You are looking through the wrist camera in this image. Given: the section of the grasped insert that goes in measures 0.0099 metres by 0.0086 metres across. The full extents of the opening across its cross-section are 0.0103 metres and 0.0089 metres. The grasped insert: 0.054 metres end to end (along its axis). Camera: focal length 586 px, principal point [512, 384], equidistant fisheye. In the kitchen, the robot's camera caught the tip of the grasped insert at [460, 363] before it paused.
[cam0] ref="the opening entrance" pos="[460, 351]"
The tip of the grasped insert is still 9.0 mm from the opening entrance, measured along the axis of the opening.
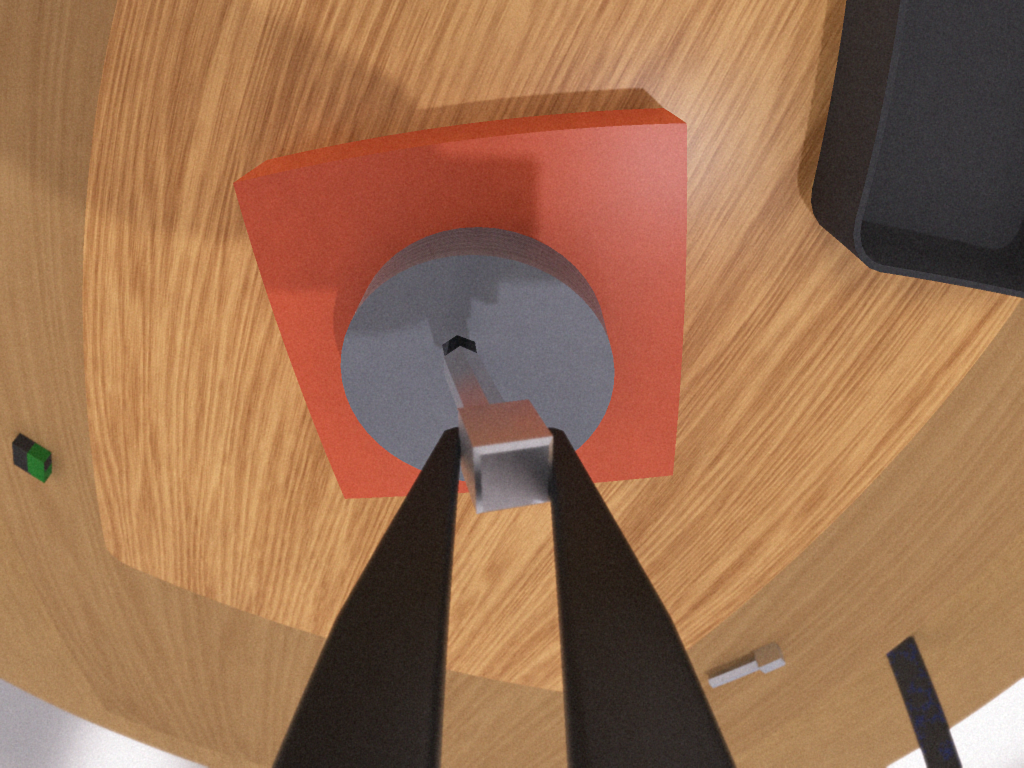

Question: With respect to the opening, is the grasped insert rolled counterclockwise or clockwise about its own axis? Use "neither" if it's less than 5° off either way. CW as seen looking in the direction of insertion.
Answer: Clockwise
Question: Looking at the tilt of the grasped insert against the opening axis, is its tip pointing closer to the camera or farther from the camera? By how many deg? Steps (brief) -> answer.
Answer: Tip at [460, 363]
50 mm back along its center line: [509, 466]
If it were straight, that would be at [439, 511]
The difference has a component of 43.0 px closer to the camera
At about 3.81 px/mm, that's 43.0 / 3.81 = 11.3 mm
Its back end leans asin(11.3 / 50) = 13° that way, so its tip points farther from the camera
Answer: Farther, 13°
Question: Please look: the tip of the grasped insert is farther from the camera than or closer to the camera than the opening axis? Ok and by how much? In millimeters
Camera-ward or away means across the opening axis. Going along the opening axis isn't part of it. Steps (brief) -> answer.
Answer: Tip at [460, 363], opening at [460, 351]
Gap along the axis ≈ 9.0 mm
Pushed straight in, it lands at [463, 344]
Its miss has a component of 7.1 px closer to the camera
Scale that way ≈ 3.17 px/mm
Offset = 7.1 / 3.17 = 2.2 mm
Answer: Closer, 2.2 mm
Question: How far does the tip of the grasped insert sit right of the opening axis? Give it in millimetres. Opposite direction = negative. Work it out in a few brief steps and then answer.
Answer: Tip at [460, 363], opening at [460, 351]
Gap along the axis ≈ 9.0 mm
Pushed straight in, it lands at [463, 344]
Its miss has a component of 2.2 px right
Scale that way ≈ 3.74 px/mm
Offset = 2.2 / 3.74 = 0.6 mm
Answer: 0.6
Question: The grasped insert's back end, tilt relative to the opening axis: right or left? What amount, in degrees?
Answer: Right, 13°
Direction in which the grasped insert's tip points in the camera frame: [-0.25, -0.40, 0.88]
